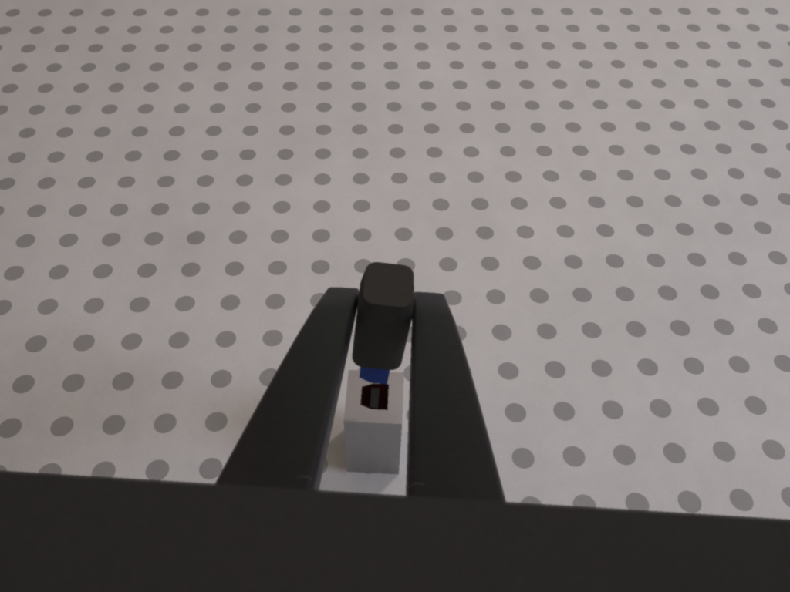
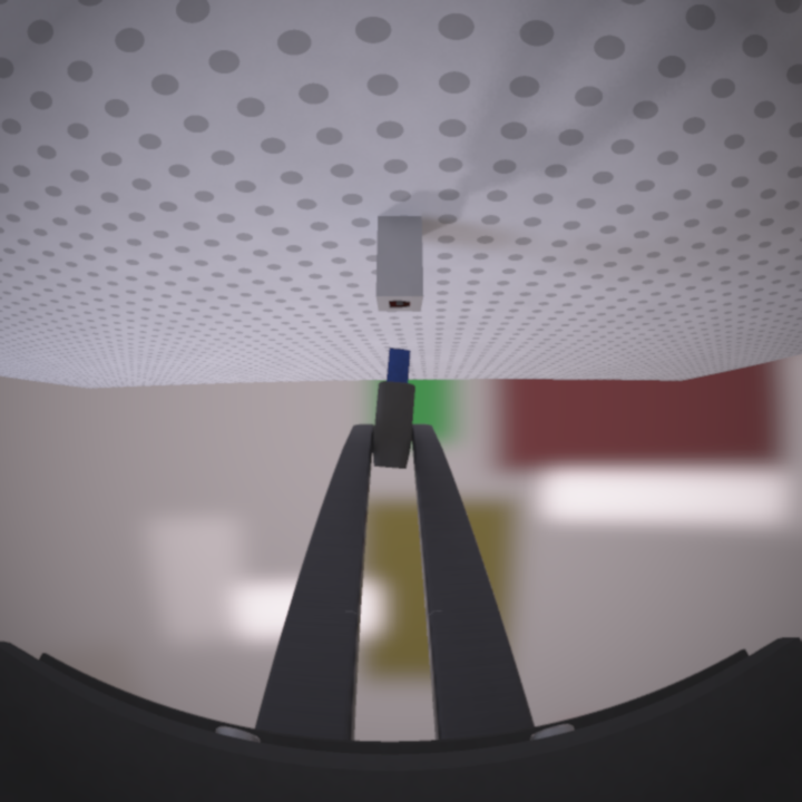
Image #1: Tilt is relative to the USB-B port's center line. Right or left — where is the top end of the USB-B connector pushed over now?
It is pushed over to the right.
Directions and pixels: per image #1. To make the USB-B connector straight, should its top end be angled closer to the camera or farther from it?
It should be angled farther from the camera.
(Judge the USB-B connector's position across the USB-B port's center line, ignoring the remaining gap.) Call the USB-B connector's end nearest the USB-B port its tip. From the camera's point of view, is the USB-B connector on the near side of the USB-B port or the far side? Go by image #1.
The near side.
